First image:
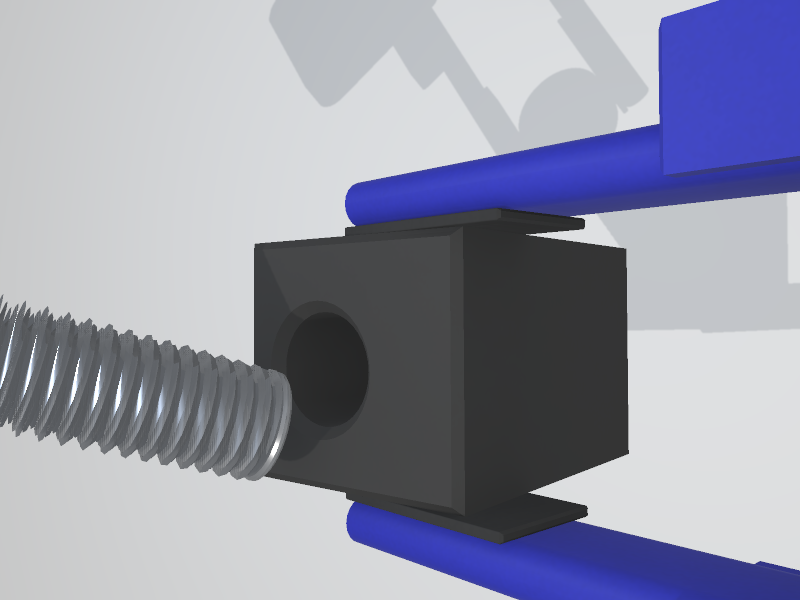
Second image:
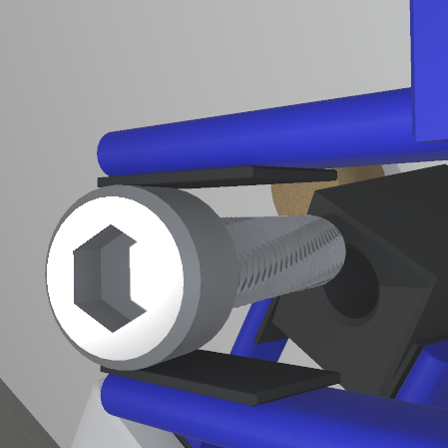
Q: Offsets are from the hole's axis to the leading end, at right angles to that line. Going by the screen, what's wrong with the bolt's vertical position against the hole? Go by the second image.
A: It's high
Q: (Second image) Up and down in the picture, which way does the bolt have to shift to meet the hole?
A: Down
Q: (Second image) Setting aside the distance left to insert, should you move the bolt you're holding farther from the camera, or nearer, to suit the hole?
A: Nearer
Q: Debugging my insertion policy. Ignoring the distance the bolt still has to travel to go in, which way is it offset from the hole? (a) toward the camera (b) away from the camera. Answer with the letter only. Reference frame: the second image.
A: b
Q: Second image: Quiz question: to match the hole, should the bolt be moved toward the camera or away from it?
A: Toward it
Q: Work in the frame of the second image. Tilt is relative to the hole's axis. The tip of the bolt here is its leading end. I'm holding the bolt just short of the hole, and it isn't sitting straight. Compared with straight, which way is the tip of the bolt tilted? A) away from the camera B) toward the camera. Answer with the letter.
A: A
